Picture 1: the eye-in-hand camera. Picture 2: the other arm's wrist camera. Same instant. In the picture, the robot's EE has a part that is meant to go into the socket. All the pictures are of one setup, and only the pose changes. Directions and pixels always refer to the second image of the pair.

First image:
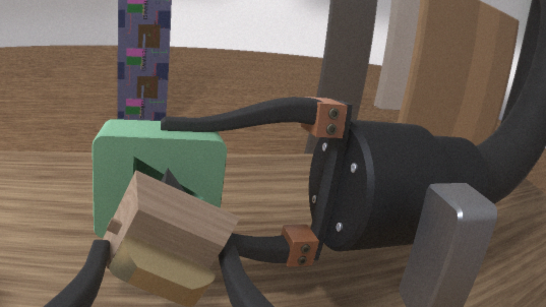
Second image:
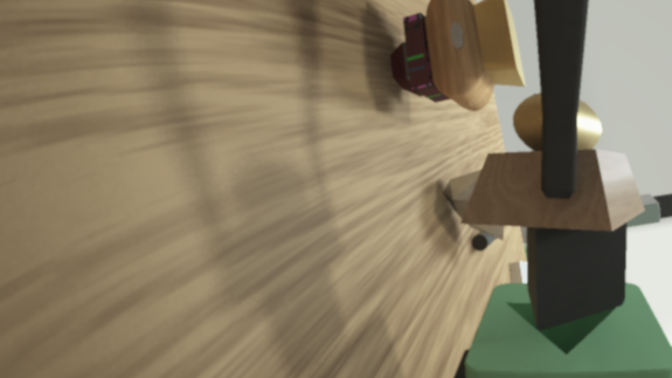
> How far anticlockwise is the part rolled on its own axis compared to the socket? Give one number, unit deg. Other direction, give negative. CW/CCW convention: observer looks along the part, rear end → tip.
-22
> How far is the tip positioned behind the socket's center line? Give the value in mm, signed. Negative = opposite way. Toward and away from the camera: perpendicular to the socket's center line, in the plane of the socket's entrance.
-7
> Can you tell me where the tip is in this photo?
[563, 309]
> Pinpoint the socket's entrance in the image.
[564, 317]
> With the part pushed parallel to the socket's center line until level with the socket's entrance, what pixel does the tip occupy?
[563, 327]

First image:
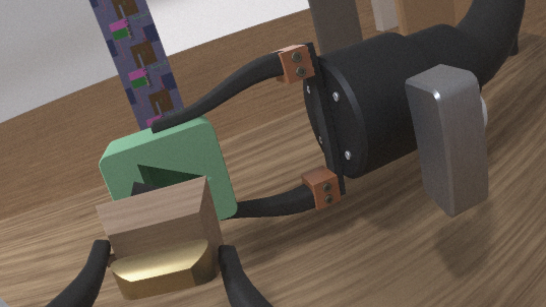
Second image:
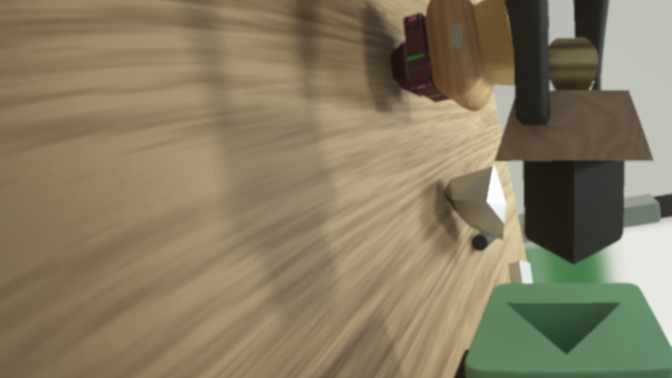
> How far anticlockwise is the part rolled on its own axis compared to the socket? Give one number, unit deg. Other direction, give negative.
-3
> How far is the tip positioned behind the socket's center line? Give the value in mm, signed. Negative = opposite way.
3
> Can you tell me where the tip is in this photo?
[573, 246]
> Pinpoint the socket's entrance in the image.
[564, 317]
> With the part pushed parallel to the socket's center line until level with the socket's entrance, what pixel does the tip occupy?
[572, 313]
